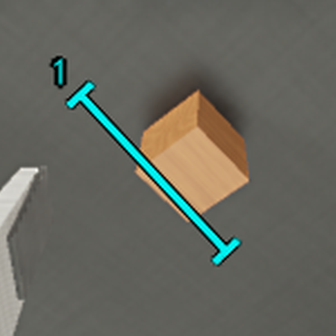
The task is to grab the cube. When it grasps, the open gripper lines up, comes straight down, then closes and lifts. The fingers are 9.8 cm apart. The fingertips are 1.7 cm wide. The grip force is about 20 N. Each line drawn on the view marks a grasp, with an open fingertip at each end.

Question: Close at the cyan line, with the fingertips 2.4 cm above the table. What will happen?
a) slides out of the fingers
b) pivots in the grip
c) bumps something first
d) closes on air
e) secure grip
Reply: e
